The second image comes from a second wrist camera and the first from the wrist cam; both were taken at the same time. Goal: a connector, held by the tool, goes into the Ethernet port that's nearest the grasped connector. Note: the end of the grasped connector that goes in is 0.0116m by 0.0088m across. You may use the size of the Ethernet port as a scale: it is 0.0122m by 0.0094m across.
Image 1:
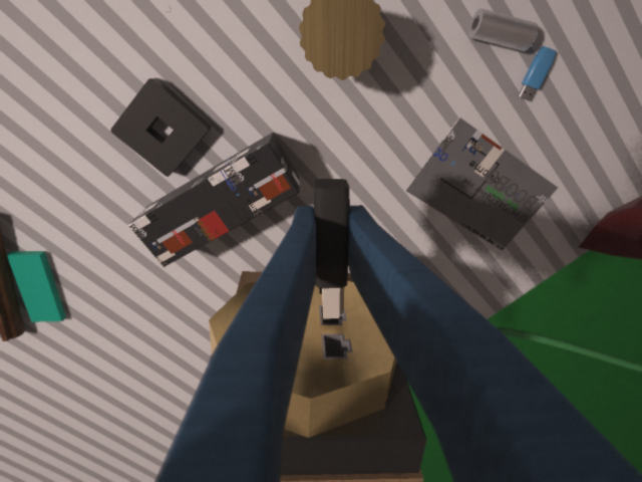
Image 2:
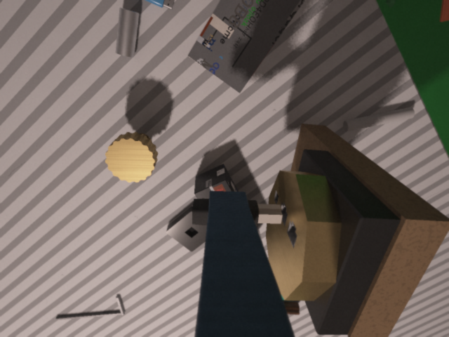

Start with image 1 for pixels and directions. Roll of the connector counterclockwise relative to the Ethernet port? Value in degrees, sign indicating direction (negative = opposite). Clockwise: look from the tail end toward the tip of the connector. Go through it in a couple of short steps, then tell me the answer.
Across its tip, its midline runs from (319, 311) to (340, 310)
Matched to the Ethernet port, that would run from (319, 311) to (340, 310)
So it's rolled about 0°
Answer: 0
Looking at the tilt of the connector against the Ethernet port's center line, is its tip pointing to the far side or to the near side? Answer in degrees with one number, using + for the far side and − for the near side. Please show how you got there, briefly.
If it were straight, the connector would be seen about 55° from end-on
It's seen about 56° from end-on
Its tail end leans 56 - 55 = 1° to the far side, so its tip points to the near side
Answer: -1
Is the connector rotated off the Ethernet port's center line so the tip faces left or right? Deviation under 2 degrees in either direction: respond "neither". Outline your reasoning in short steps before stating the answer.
Tip at (330, 310)
50 mm back along its center line: (331, 198)
If it were straight, that would be at (338, 199)
The difference has a component of 6.9 px left
At about 2.68 px/mm, that's 6.9 / 2.68 = 2.6 mm
Its tail end leans asin(2.6 / 50) = 3° that way, so its tip points right
Answer: Right
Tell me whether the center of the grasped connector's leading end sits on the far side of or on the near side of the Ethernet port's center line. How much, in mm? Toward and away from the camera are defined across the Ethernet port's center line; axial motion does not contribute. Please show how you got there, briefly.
Image 1: tip at (330, 310), Ethernet port at (330, 315)
Image 2: tip at (280, 213), Ethernet port at (283, 214)
Let g be the gap along the axis, d the offset away from image 1's camera, and s the offset to the right in image 1
s ≈ -0.2 mm
In image 1 it looks 1.8 mm out along the axis: 0.81 g + 0.59 d = 1.8
In image 2 it looks 0.0 mm across the axis (down is positive): -0.66 d - 0.75 s = 0.0
Solving: g = 2.1 mm, d = 0.2 mm
Answer: Far side, 0.2 mm
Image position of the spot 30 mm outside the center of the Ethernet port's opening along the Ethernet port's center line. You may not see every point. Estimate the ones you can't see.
(334, 252)
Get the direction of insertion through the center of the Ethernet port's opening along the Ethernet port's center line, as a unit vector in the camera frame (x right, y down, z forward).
[-0.05, 0.91, 0.42]
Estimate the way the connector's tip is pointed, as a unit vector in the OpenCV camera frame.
[0.00, 0.92, 0.39]
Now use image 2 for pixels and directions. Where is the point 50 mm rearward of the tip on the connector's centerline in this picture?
(202, 211)
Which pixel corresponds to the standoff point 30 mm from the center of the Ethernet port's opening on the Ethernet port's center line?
(237, 211)
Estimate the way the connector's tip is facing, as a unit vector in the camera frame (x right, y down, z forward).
[1.00, 0.04, 0.04]
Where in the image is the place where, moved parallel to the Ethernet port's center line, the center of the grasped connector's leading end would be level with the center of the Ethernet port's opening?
(283, 214)
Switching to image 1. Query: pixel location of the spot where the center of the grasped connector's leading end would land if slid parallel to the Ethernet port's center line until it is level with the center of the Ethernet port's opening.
(329, 315)
